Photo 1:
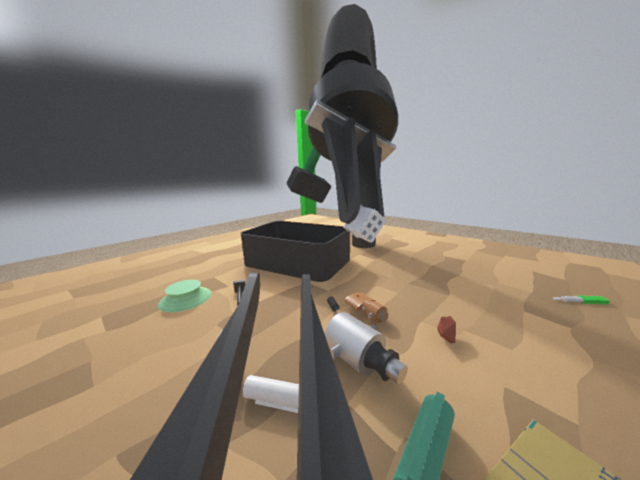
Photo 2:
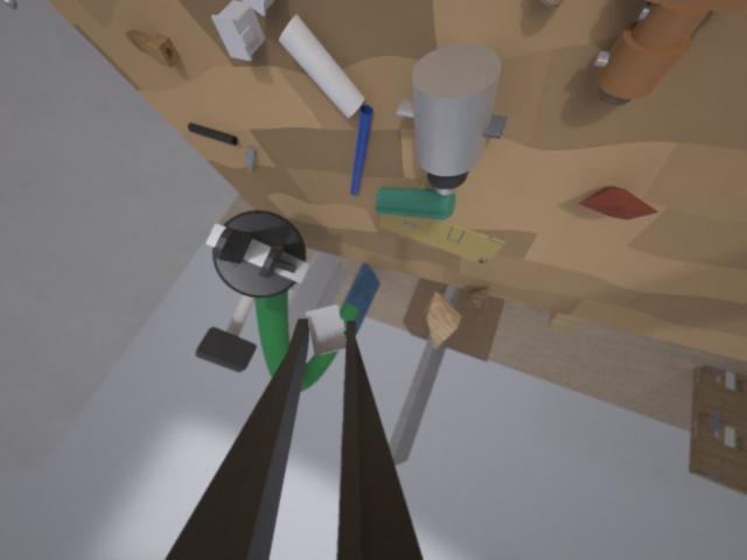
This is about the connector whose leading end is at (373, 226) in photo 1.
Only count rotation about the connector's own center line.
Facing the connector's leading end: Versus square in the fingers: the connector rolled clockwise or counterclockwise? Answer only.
clockwise
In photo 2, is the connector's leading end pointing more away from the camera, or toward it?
away
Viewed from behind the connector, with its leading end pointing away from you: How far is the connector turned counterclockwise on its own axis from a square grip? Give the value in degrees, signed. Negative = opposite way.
16
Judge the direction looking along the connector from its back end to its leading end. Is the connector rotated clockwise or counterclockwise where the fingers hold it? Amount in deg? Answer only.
counterclockwise, 16°
